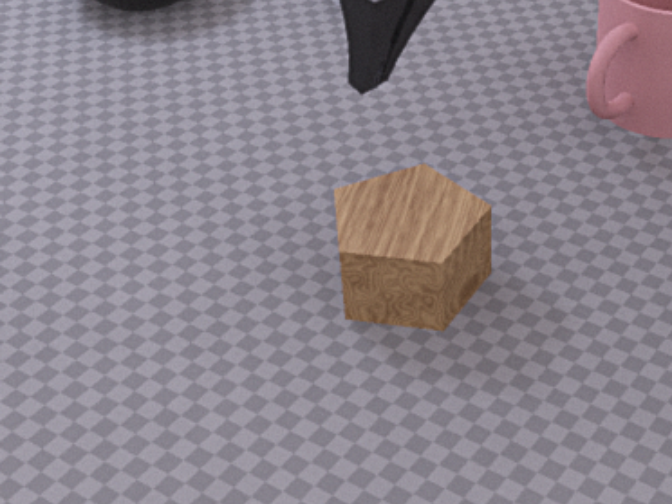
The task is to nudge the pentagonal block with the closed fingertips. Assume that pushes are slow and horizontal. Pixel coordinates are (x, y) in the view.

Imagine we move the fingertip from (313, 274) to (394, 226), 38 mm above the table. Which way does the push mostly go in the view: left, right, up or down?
right

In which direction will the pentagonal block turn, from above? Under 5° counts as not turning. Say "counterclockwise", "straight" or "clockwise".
straight
